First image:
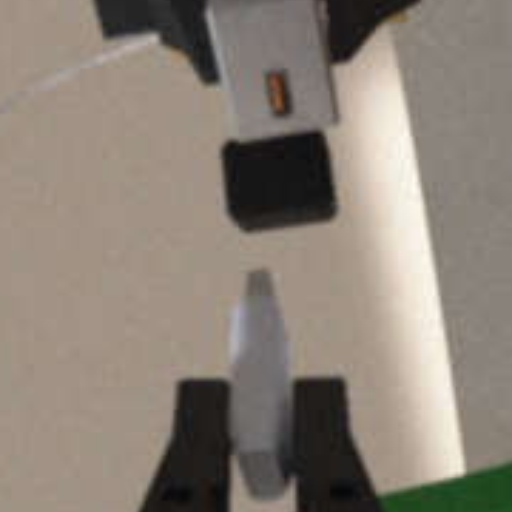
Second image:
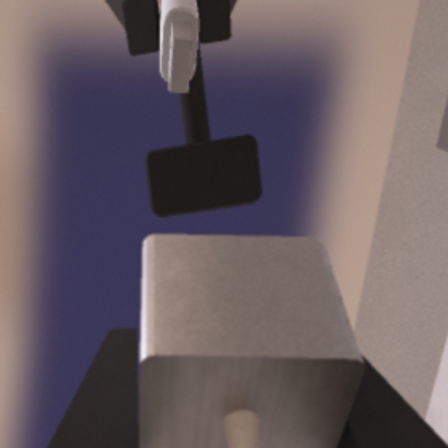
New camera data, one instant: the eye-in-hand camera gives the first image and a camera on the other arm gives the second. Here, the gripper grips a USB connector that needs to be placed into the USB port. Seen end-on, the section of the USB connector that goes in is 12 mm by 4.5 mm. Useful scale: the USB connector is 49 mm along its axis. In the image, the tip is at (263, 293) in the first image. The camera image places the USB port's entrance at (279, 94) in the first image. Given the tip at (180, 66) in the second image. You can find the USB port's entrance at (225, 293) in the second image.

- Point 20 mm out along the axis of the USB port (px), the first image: (280, 128)
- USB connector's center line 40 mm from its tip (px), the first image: (262, 435)
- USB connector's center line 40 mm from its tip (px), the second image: (176, 12)
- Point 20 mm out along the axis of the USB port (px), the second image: (216, 227)
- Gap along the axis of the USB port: 68 mm
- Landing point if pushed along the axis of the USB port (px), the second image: (192, 228)
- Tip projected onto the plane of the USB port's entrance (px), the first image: (264, 141)
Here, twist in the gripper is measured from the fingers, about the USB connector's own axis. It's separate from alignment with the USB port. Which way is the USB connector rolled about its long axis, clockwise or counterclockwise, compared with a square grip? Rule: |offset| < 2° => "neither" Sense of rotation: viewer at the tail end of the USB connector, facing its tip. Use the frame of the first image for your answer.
Counterclockwise
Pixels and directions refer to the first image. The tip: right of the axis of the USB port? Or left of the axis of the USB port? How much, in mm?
Left, 4 mm
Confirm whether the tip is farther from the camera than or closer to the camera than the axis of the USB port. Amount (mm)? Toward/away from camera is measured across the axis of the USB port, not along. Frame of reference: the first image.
Farther, 13 mm
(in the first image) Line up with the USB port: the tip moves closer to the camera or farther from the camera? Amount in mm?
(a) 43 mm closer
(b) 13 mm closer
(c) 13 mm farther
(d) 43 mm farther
b
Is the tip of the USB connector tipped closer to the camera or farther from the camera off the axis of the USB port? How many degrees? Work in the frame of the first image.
0°
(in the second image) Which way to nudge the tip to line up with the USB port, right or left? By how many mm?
Right, 4 mm
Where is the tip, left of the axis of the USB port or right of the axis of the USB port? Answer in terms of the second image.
Left
